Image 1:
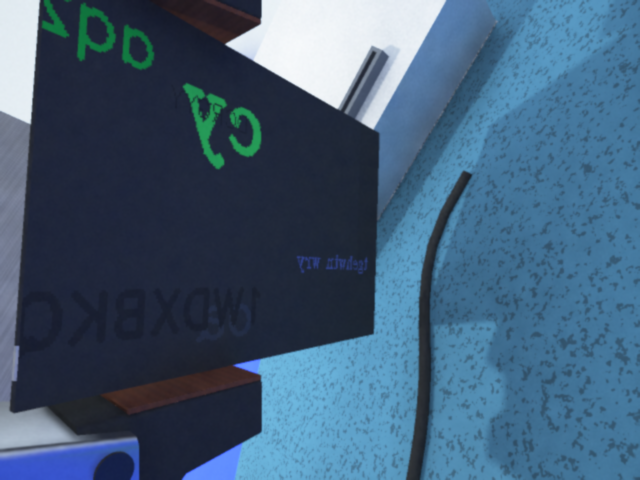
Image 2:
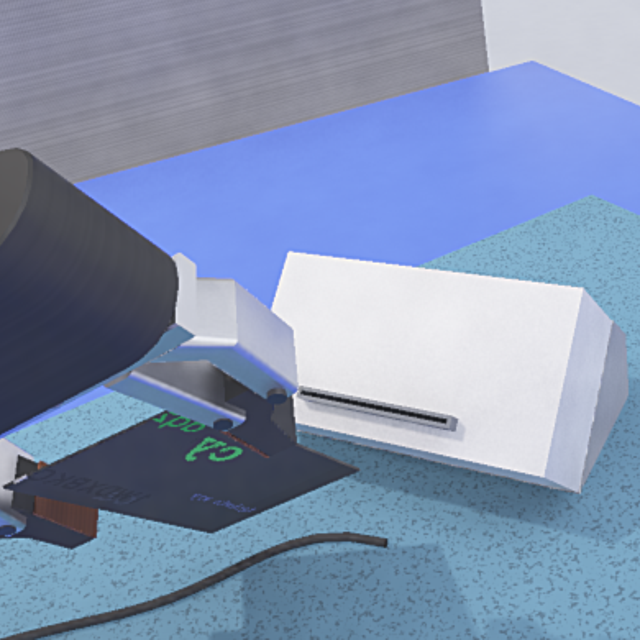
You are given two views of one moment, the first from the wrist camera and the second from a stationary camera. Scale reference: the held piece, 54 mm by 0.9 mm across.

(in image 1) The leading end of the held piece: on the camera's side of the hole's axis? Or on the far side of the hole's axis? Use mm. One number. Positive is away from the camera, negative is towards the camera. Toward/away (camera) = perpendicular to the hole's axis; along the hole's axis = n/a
-30.7
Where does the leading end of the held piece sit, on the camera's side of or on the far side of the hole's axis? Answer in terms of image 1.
camera's side
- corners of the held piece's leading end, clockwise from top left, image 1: (376, 138), (379, 138), (374, 328), (371, 328)
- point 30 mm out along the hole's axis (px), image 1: (271, 105)
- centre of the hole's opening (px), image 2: (370, 406)
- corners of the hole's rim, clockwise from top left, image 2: (303, 389), (445, 418), (444, 423), (301, 394)
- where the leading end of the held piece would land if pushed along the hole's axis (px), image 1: (390, 234)
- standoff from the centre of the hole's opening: 10.1 mm
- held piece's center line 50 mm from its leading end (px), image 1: (246, 209)
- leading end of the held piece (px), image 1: (375, 232)
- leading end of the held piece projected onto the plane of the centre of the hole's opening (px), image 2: (301, 505)
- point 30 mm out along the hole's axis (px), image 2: (324, 385)
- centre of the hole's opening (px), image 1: (330, 133)
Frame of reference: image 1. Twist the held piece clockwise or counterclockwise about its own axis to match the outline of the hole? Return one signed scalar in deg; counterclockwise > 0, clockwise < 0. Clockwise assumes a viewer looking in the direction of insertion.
-33
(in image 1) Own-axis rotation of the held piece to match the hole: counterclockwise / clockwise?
clockwise
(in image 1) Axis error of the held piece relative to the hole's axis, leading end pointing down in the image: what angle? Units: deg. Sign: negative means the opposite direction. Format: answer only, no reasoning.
1
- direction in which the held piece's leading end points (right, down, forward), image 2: [0.38, 0.38, 0.84]
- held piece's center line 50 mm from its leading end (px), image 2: (186, 472)
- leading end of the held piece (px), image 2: (284, 501)
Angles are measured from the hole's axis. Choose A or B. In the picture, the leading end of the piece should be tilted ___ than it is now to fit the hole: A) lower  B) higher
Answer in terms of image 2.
B
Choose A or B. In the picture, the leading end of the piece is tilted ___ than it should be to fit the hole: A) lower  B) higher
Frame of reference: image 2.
A
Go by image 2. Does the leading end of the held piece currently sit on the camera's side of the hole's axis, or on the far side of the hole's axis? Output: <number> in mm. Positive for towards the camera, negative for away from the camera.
-13.0
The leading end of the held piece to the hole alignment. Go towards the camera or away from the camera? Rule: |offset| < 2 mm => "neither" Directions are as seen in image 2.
towards
